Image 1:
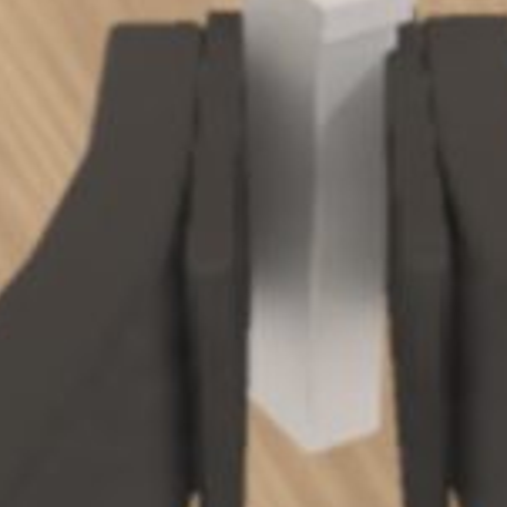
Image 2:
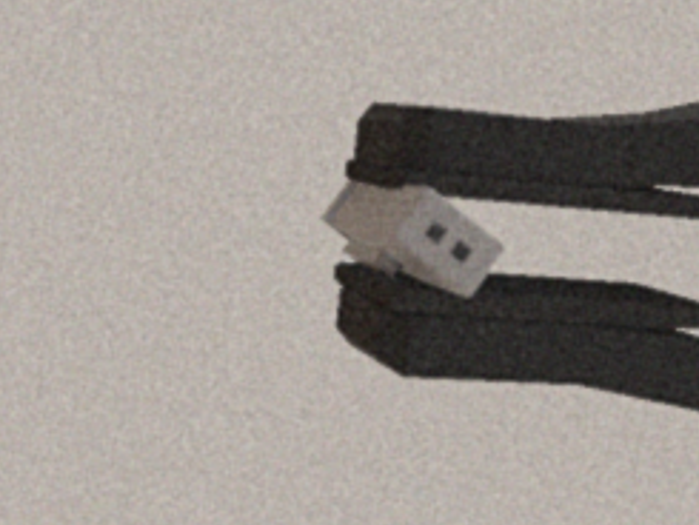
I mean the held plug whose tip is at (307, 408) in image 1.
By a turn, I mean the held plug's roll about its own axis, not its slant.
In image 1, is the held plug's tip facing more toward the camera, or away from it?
away
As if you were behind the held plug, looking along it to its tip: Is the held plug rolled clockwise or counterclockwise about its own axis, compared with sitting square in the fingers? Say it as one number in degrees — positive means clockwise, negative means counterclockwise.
-32
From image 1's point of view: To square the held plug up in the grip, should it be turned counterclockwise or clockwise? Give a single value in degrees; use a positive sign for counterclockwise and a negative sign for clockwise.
-32
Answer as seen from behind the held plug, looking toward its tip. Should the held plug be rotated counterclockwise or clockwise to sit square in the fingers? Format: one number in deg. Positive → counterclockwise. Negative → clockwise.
-32
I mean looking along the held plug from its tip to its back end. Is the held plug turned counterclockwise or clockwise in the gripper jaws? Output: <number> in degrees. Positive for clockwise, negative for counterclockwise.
32
